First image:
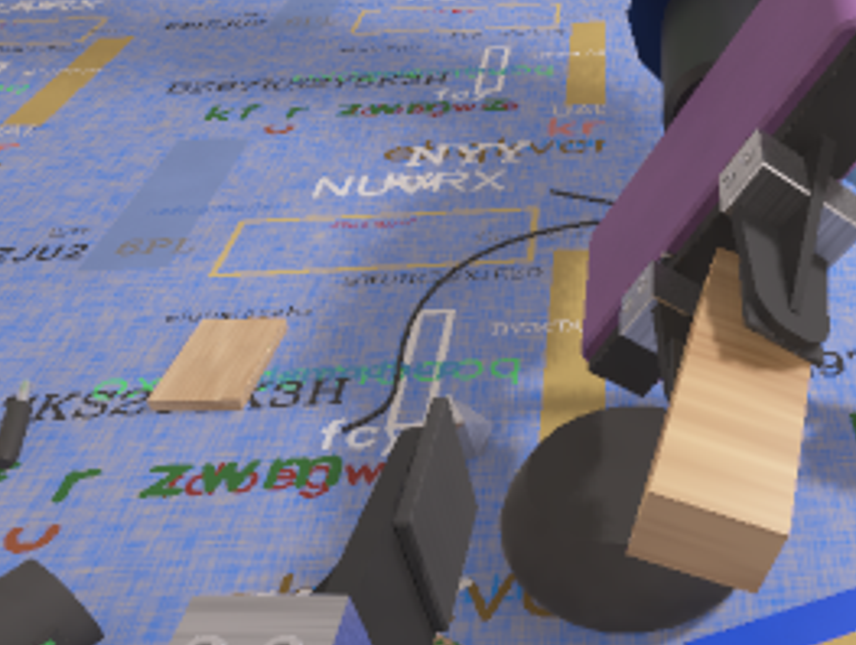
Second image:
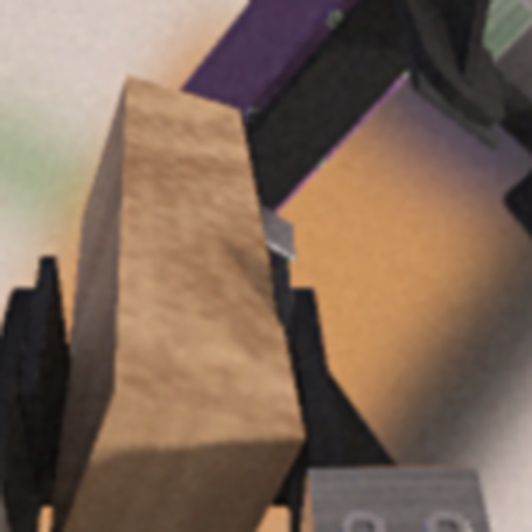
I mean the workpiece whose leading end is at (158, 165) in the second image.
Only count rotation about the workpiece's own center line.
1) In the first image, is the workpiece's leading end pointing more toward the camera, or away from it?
Toward

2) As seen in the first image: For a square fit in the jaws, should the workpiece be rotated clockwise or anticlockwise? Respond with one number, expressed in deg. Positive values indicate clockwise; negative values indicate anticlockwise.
19

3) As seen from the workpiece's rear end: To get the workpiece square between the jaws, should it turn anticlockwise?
Yes

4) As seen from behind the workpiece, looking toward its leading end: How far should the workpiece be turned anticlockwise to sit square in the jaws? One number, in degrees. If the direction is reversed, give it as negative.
19

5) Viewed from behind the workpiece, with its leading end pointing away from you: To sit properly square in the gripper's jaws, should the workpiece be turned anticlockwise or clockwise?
Anticlockwise
